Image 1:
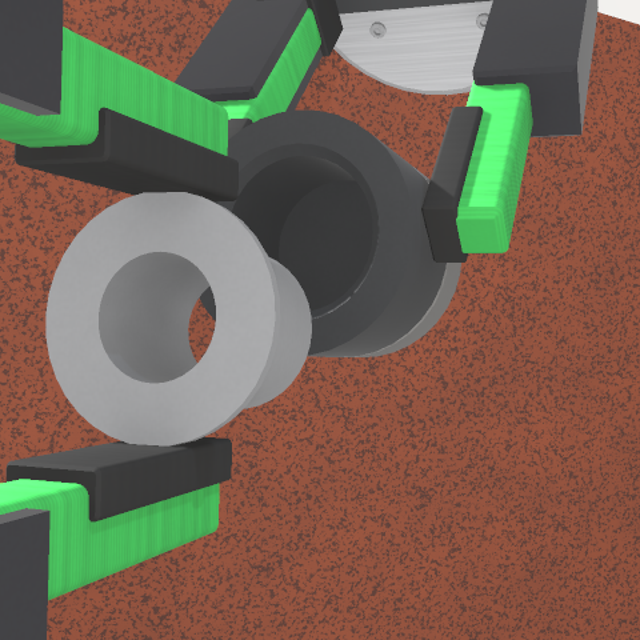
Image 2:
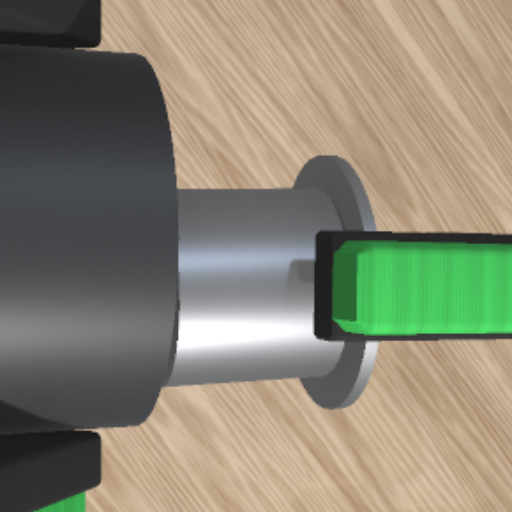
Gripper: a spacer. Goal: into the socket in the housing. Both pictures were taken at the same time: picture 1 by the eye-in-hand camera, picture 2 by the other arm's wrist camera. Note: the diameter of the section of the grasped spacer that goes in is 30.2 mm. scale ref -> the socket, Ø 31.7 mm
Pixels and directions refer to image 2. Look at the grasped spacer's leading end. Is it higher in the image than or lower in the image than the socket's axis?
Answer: Lower
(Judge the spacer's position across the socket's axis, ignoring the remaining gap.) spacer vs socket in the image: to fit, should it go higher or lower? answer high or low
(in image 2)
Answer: high
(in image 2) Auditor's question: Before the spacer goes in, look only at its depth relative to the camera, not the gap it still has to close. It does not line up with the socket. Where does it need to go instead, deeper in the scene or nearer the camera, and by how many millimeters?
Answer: Nearer the camera, 19.9 mm
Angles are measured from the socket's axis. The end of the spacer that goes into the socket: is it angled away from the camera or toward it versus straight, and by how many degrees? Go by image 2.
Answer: Away from the camera, 2°
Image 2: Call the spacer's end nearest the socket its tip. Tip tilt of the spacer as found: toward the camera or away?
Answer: As found, the tip is tilted 2° away from the camera.
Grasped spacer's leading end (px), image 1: (237, 329)
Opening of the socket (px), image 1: (294, 232)
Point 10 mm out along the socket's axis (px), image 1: (272, 224)
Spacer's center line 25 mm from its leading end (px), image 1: (168, 319)
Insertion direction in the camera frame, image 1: [0.28, 0.04, 0.96]
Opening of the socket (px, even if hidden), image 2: (129, 240)
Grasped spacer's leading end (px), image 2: (156, 288)
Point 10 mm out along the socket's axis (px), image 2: (201, 240)
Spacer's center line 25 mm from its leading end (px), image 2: (310, 282)
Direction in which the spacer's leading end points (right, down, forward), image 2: [-0.93, 0.02, -0.36]
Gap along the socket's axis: 8.7 mm
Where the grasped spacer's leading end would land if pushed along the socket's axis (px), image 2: (99, 288)
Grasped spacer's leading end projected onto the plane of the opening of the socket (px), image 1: (258, 331)
